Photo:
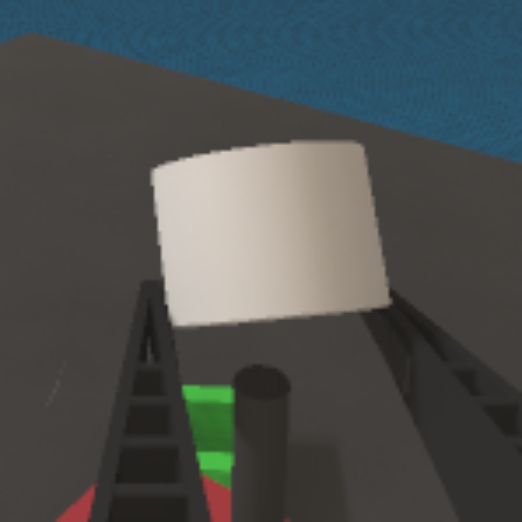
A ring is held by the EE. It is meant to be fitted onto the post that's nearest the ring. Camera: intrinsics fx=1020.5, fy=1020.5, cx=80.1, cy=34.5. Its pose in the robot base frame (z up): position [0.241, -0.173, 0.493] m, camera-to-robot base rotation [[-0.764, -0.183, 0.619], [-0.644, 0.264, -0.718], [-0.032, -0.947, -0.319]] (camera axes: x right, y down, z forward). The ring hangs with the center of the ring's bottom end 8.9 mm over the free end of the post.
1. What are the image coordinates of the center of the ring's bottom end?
(278, 317)

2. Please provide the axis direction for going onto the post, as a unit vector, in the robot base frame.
[0.00, 0.00, -1.00]

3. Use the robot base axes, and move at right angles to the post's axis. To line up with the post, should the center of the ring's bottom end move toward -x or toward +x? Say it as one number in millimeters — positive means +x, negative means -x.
0.8

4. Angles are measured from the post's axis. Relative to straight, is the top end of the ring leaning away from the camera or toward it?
It leans 32.8 degrees away from the camera.

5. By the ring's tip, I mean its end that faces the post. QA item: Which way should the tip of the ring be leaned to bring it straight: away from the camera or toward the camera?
The tip should be leaned 32.8° away from the camera.

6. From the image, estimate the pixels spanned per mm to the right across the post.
7.8

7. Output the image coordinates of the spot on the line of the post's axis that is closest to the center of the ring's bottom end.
(263, 324)

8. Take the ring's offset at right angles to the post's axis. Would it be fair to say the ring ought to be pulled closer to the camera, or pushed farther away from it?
pulled

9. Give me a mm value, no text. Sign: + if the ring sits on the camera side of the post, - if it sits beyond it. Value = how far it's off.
-1.9

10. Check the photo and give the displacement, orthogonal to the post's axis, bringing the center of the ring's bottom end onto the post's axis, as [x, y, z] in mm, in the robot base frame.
[0.8, 2.6, 0.0]

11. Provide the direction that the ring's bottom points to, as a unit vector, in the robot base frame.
[-0.41, 0.38, -0.83]

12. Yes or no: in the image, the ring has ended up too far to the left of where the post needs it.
No

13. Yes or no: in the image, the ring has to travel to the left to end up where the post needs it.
Yes

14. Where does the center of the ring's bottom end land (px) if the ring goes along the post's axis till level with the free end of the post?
(276, 374)

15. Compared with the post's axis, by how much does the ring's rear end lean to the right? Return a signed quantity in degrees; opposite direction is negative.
-10.2

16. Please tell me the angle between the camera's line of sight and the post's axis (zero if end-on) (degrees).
52.8

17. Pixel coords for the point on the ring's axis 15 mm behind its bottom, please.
(262, 201)

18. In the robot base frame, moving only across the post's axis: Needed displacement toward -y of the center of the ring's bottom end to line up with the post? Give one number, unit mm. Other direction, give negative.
-2.6

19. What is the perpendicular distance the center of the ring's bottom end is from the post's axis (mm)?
2.7
